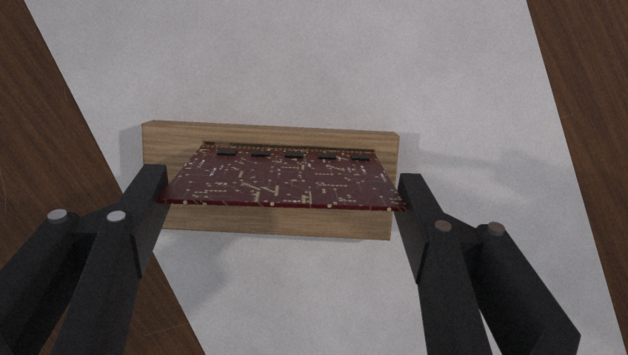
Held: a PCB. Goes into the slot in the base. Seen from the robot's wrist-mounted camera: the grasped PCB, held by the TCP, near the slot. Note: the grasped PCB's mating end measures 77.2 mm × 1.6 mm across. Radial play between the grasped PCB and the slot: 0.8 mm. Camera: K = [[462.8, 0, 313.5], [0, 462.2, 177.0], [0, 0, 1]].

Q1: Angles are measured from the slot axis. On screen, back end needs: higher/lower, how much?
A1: Higher, 5°

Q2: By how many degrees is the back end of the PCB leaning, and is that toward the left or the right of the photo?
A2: 3°, toward the right.
